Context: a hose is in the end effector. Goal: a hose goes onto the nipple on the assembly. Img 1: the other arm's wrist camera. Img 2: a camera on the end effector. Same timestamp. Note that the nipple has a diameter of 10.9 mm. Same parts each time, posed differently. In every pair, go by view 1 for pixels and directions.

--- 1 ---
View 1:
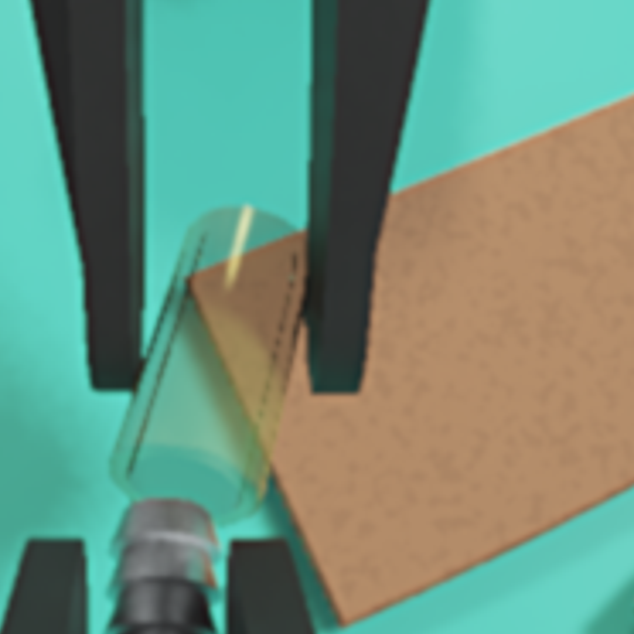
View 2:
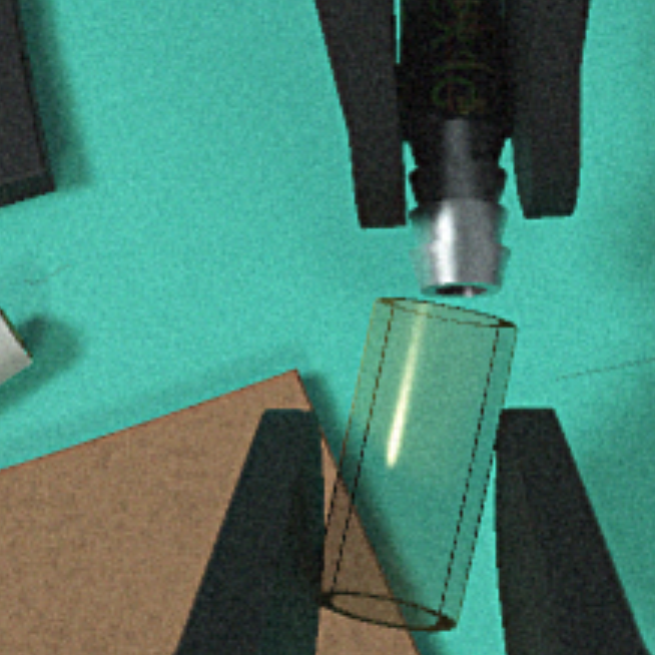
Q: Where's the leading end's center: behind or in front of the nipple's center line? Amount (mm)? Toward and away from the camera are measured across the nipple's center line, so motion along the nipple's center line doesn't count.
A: in front, 1 mm

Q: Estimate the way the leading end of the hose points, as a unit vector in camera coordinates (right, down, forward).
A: [-0.25, 0.69, -0.68]

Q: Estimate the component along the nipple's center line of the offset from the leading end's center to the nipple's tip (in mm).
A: 3 mm

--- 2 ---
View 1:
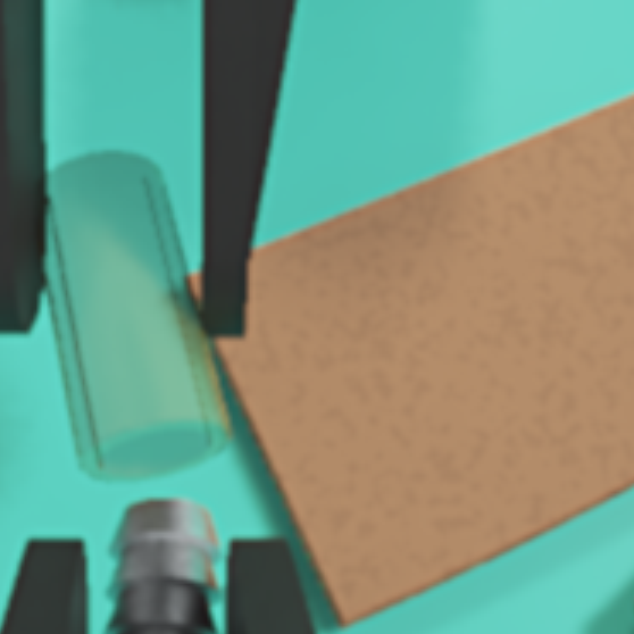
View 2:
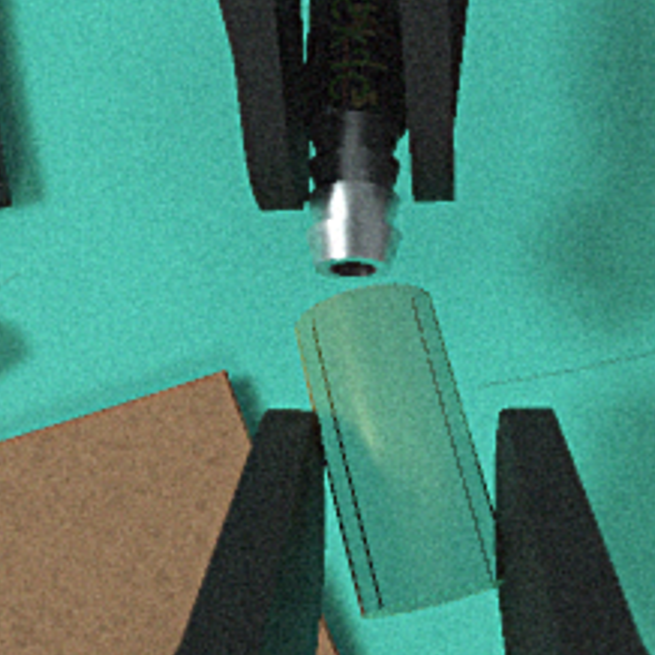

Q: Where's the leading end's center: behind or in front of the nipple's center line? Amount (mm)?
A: in front, 2 mm

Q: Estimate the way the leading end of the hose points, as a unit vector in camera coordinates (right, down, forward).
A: [0.20, 0.81, -0.54]

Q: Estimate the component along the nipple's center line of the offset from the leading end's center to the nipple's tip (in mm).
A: 6 mm

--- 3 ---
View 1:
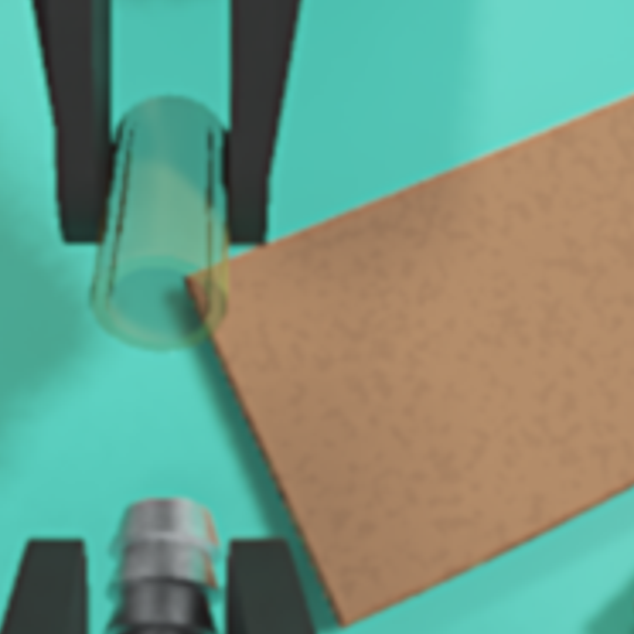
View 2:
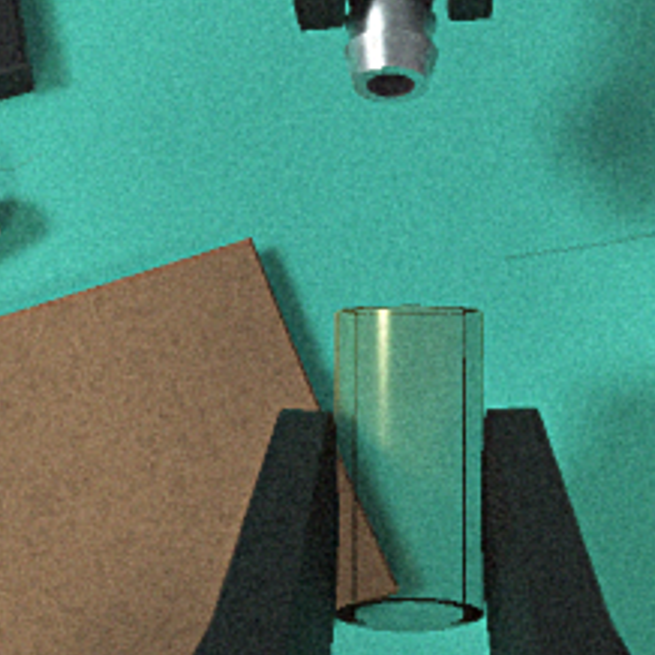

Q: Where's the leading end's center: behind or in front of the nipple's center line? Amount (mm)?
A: behind, 1 mm

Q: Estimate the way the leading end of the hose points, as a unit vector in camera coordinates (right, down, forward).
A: [-0.05, 0.62, -0.78]

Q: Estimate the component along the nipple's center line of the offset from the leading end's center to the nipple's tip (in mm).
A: 26 mm

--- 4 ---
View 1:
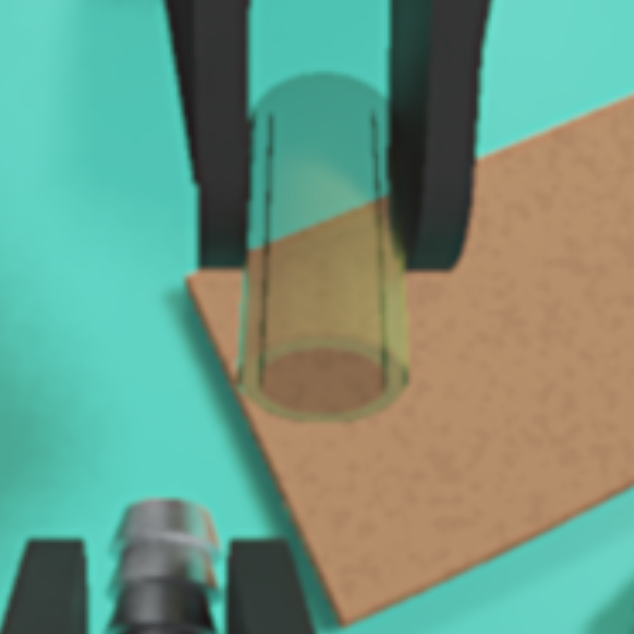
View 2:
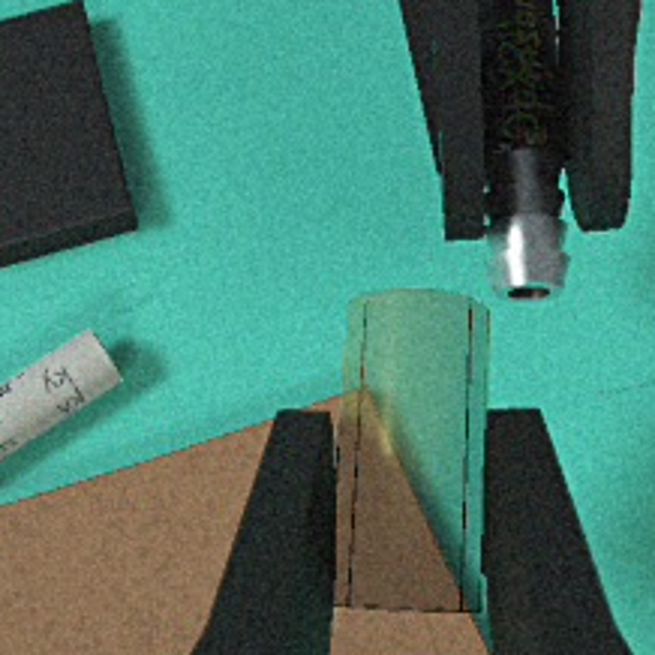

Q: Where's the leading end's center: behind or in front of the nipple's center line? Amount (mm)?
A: in front, 15 mm

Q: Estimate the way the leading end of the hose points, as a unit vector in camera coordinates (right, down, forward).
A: [-0.09, 0.77, -0.63]

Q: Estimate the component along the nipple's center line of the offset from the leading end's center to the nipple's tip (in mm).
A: 6 mm

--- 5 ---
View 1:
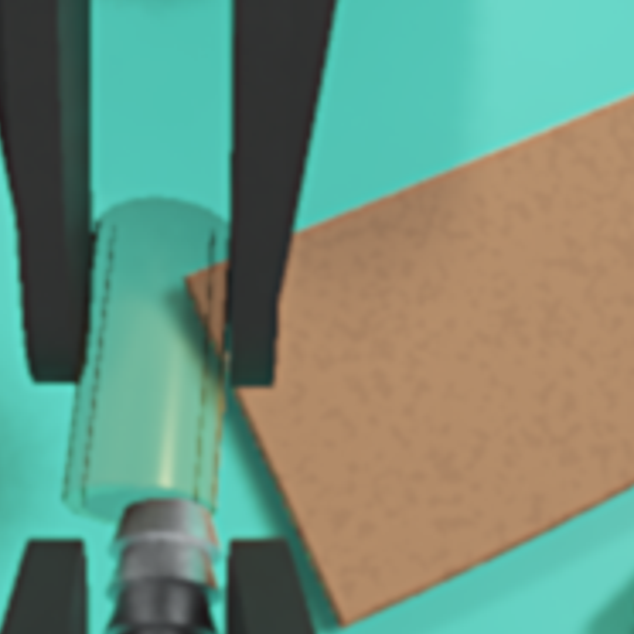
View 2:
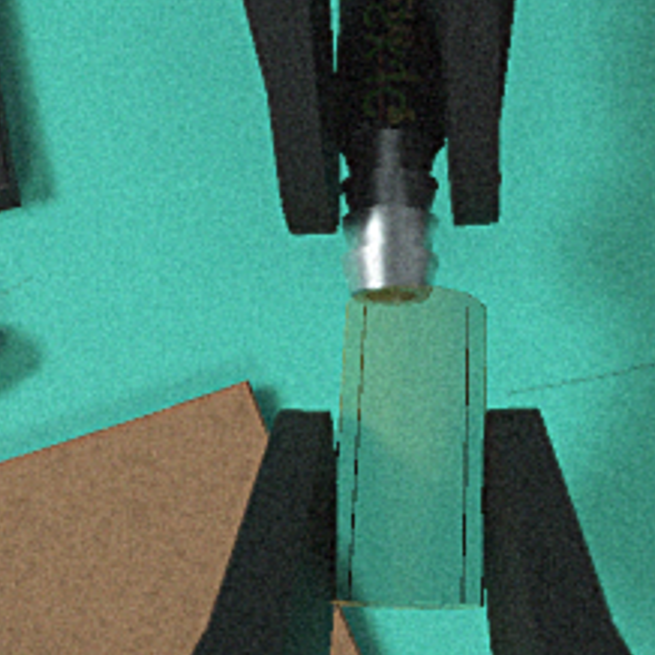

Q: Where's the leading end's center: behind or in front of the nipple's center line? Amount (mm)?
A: behind, 1 mm

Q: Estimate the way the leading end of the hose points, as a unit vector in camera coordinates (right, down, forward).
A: [-0.08, 0.84, -0.53]

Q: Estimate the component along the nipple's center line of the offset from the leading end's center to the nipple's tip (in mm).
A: 1 mm

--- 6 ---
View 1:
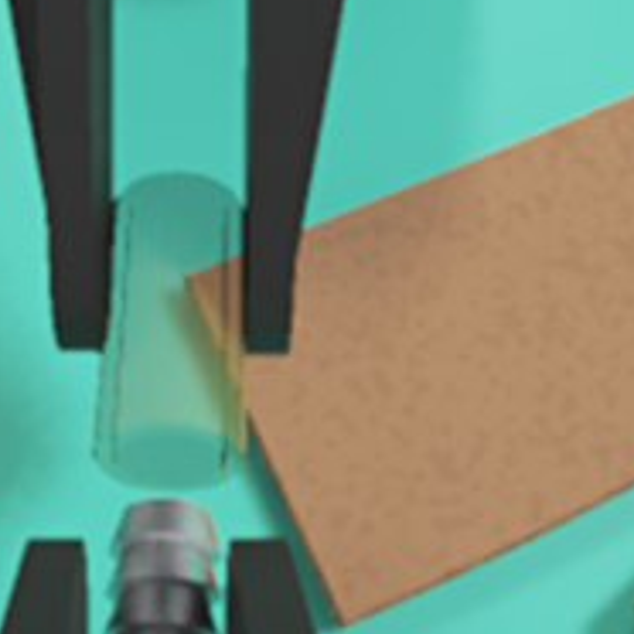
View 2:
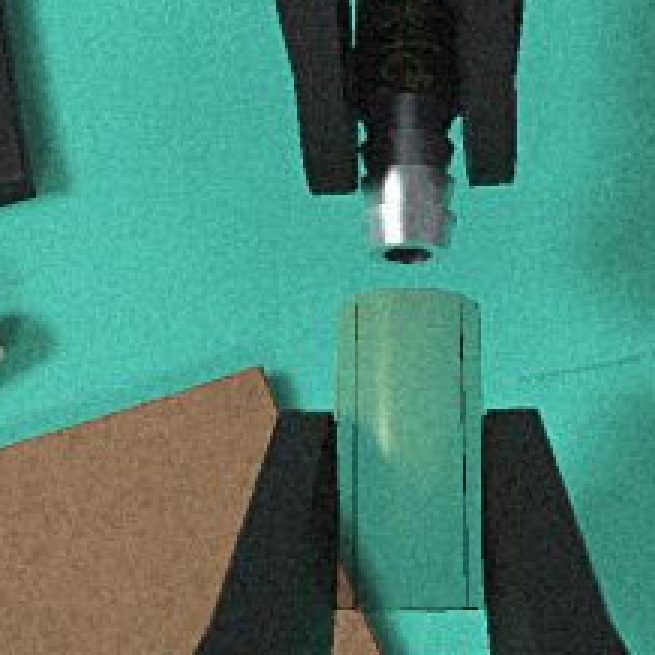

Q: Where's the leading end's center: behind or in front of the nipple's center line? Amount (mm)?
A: 0 mm

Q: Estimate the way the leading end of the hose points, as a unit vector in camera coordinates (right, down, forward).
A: [-0.04, 0.77, -0.64]

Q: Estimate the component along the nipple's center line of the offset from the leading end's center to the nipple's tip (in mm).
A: 6 mm
